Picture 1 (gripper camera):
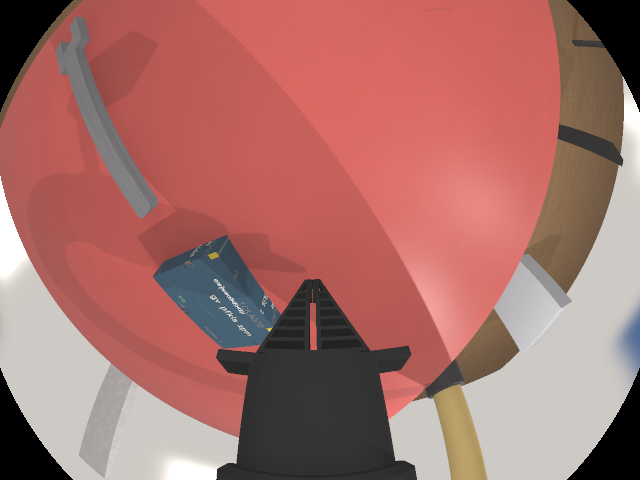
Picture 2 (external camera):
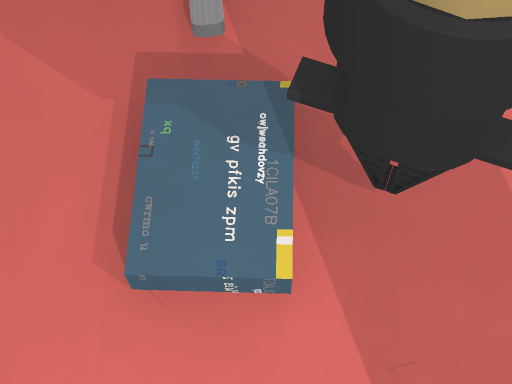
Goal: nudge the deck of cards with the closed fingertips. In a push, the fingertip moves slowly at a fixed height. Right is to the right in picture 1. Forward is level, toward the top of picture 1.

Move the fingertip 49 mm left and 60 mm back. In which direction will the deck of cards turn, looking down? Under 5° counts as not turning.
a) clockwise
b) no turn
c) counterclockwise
a
